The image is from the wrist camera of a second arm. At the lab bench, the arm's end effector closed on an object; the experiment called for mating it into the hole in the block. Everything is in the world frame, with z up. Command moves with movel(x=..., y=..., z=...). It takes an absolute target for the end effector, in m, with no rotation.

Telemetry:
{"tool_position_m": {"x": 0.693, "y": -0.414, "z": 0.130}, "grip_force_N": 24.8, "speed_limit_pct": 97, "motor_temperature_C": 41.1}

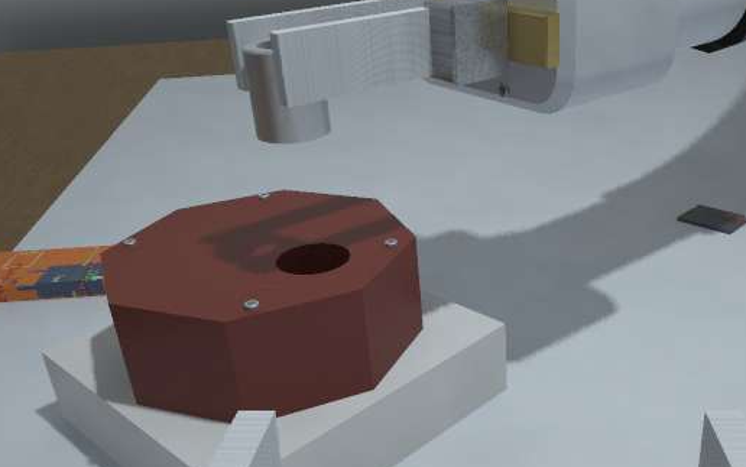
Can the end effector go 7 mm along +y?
movel(x=0.693, y=-0.407, z=0.130)

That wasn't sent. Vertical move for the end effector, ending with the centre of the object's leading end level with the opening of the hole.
movel(x=0.693, y=-0.414, z=0.087)
